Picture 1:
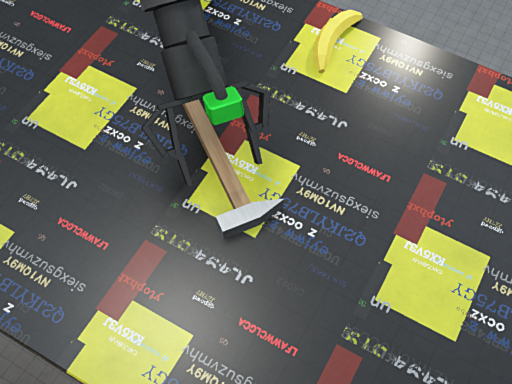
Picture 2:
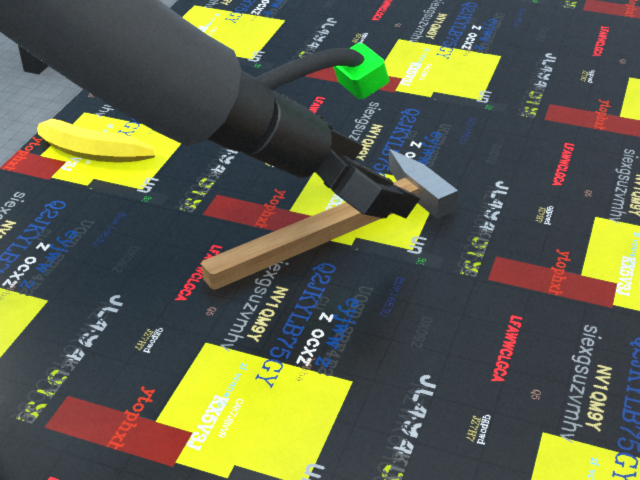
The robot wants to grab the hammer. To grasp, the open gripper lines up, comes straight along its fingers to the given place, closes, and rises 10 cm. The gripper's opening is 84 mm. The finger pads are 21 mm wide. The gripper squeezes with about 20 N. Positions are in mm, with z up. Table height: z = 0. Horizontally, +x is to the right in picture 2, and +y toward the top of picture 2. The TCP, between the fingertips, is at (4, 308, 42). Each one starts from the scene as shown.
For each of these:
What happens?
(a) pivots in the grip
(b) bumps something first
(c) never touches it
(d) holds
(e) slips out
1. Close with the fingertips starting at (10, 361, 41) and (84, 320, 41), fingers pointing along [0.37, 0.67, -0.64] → c
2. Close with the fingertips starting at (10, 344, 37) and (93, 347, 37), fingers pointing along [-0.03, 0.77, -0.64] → c
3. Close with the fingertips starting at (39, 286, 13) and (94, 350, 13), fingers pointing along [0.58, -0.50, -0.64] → d
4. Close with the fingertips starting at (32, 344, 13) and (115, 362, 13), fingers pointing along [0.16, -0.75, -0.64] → b
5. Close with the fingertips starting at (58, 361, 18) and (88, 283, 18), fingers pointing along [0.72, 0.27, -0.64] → b
